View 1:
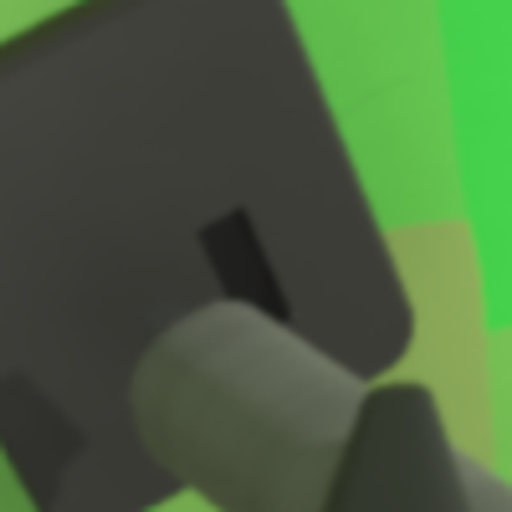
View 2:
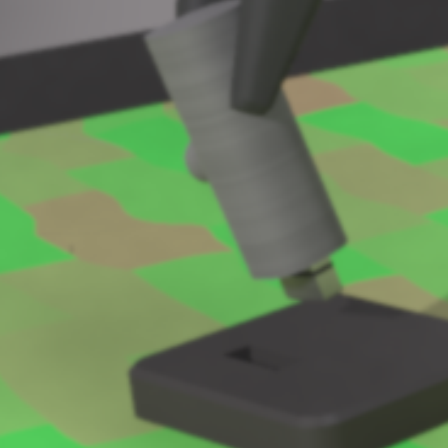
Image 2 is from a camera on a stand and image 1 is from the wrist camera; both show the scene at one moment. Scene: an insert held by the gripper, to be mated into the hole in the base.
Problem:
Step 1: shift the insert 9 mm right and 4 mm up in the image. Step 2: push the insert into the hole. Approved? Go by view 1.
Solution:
No. Swing the insert's back end 14° left and 7° up in the image, pivoting on its tip. Roll it 6° counterclockwise, as seen from its back end. Then make that move, and guide it straight in.

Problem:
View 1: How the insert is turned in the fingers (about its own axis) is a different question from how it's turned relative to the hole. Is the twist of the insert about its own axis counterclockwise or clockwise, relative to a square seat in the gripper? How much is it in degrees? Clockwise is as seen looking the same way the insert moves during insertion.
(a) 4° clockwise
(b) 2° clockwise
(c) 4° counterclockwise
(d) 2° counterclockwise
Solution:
c

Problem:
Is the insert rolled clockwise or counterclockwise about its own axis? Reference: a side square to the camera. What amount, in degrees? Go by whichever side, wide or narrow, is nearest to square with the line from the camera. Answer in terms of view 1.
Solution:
clockwise, 29°
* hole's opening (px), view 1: (245,275)
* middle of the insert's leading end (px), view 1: (166,355)
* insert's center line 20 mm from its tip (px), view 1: (313,466)
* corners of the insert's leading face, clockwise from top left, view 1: (137,317), (168,298), (194,392), (164,410)
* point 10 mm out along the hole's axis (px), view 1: (289,313)
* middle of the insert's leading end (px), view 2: (315,295)
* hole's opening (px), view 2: (263,357)
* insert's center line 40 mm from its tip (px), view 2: (198,27)
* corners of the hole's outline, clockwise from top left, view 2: (221,354), (249,344), (304,360), (276,370)
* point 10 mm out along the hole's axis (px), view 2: (253,288)
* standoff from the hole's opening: 6 mm
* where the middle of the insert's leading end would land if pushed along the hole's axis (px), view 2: (321,336)
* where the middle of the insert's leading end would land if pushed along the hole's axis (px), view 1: (144,330)

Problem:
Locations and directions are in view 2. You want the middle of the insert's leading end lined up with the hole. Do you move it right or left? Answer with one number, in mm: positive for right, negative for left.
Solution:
-8

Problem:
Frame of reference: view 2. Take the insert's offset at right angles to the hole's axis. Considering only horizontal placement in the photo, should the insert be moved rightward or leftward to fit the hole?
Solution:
It should be moved leftward.
